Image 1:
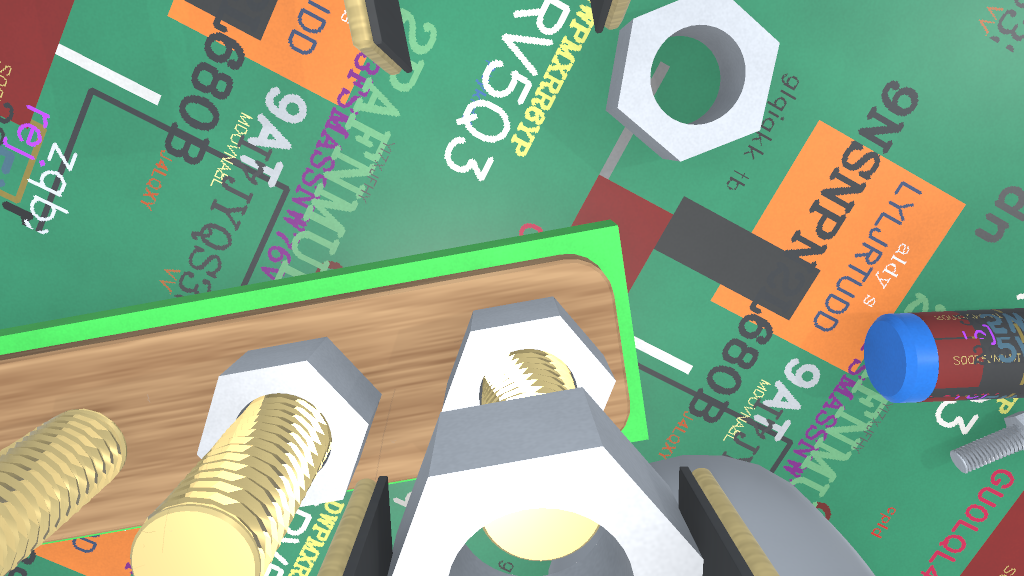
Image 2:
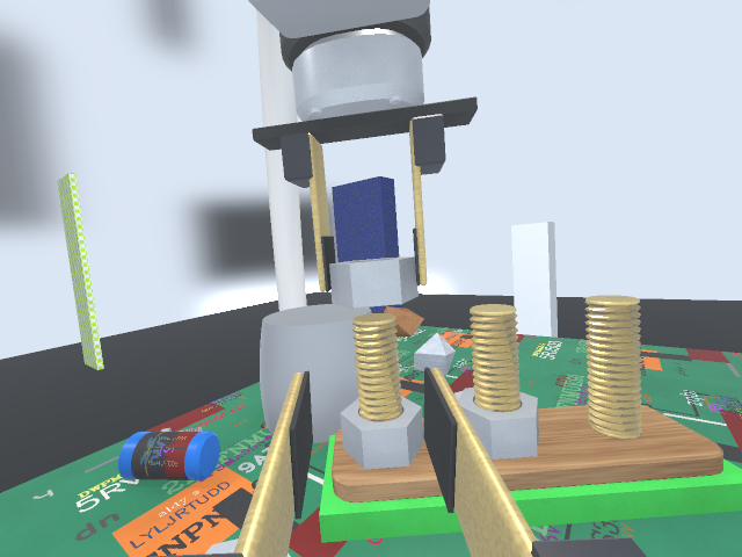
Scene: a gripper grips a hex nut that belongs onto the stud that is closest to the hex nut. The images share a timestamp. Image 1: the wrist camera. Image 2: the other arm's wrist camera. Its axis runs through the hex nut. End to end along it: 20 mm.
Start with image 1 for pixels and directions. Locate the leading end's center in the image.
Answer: (532, 508)
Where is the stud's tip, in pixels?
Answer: (541, 505)
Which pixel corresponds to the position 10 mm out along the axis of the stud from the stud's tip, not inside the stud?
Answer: (545, 538)
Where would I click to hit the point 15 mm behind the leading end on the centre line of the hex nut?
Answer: (538, 567)
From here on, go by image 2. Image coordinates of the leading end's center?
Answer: (375, 300)
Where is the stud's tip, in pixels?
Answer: (373, 317)
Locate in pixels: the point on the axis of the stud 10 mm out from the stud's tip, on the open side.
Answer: (372, 298)
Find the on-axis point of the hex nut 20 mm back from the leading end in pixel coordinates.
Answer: (372, 261)
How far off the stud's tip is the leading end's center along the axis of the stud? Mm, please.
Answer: 10 mm
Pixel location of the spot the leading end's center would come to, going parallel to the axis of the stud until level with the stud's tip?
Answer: (376, 319)
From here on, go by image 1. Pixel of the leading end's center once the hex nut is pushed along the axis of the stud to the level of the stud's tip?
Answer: (529, 478)
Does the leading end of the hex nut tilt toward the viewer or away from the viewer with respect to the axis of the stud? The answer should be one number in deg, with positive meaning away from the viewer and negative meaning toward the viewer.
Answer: 0
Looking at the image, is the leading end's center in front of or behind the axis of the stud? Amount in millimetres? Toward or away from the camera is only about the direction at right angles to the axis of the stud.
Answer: In front, 6 mm
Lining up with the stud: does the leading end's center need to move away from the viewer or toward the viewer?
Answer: Away
